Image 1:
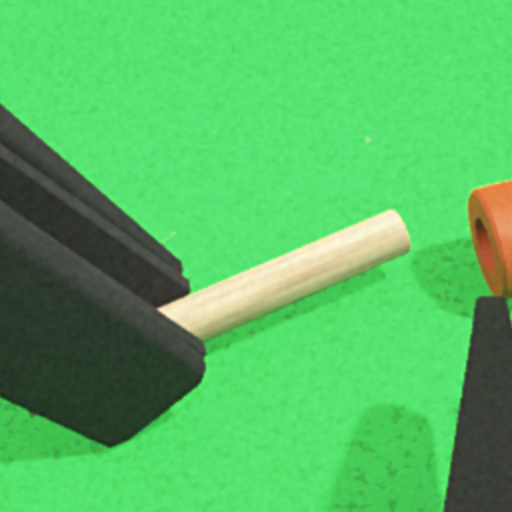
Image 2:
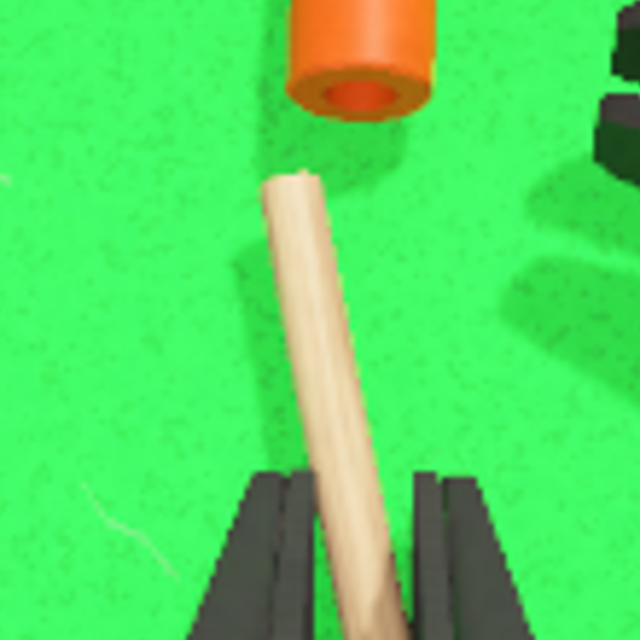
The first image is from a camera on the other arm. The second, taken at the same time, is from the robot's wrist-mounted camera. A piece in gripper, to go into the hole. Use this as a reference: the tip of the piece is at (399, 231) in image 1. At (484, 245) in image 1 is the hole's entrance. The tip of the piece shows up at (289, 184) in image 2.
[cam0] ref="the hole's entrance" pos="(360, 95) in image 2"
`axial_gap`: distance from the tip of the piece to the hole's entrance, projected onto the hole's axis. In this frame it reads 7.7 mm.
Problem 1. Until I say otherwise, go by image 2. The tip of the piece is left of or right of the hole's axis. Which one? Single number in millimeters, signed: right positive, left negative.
-5.5

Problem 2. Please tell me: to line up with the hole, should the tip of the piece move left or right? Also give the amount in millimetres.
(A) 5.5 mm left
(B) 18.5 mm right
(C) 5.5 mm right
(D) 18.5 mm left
C

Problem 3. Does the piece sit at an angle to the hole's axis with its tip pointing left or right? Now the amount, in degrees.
left, 12°

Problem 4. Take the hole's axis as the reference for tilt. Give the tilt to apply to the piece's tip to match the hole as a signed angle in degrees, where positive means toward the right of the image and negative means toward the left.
+12°
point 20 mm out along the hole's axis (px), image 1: (299, 291)
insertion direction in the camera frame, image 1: [0.97, -0.23, 0.11]
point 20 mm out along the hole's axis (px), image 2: (355, 334)
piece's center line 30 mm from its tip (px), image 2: (360, 555)
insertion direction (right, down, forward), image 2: [0.01, -0.96, 0.29]
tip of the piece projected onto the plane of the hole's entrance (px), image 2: (292, 95)
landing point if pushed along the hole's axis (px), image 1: (468, 214)
